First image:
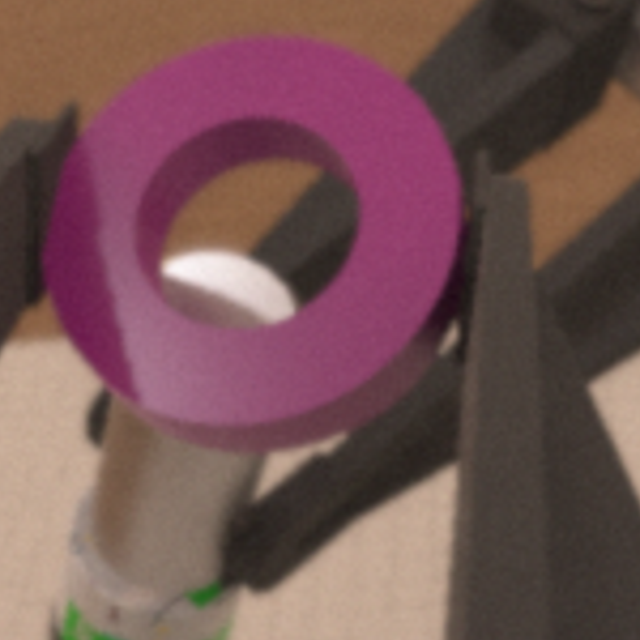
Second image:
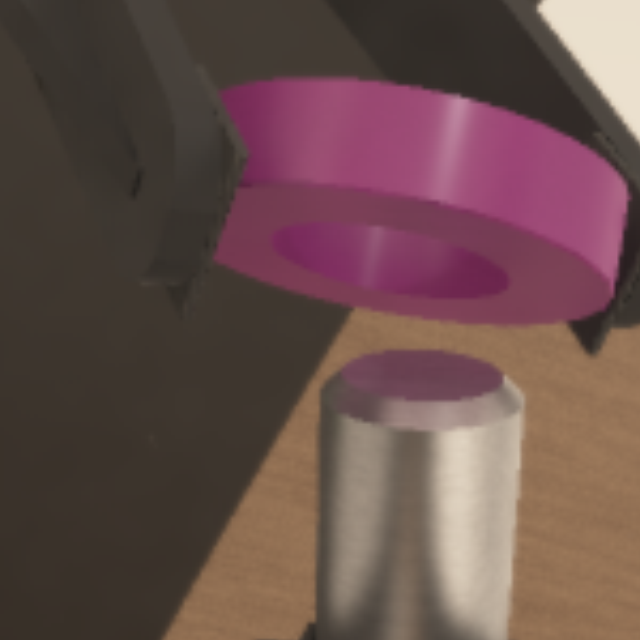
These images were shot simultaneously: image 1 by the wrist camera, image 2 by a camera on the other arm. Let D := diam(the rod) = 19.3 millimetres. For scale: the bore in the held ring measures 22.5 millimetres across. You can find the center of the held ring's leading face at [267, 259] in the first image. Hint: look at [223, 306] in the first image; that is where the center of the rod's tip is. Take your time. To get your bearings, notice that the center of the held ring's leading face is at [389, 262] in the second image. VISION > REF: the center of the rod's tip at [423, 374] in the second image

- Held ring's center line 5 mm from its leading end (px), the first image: [256, 239]
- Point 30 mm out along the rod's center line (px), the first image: [280, 97]
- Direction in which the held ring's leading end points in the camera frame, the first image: [0.17, 0.51, 0.84]
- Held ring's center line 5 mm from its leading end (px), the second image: [399, 211]
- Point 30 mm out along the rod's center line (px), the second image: [441, 56]
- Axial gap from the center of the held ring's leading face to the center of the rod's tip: 11 mm
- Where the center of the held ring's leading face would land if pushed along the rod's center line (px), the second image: [384, 371]
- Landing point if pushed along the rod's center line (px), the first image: [248, 326]
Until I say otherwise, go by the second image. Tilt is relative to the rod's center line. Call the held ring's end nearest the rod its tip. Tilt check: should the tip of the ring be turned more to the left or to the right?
right
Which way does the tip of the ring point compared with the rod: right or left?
Left
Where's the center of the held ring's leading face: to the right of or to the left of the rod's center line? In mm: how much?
Left, 4 mm
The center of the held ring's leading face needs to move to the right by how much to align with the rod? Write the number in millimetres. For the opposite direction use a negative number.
4
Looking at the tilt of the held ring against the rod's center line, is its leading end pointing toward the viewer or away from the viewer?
Toward
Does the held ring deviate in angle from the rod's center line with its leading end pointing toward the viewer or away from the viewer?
Toward
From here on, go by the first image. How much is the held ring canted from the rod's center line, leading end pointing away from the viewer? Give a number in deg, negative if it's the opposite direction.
25
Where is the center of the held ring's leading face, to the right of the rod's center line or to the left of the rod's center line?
Right
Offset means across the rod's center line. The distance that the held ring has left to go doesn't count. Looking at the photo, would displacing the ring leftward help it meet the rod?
Yes
